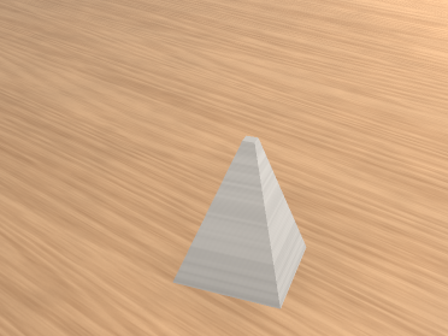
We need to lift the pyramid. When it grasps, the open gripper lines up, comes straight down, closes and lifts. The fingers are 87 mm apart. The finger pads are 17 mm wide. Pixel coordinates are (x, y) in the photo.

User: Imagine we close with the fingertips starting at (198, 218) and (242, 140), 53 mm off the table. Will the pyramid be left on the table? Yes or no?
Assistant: No
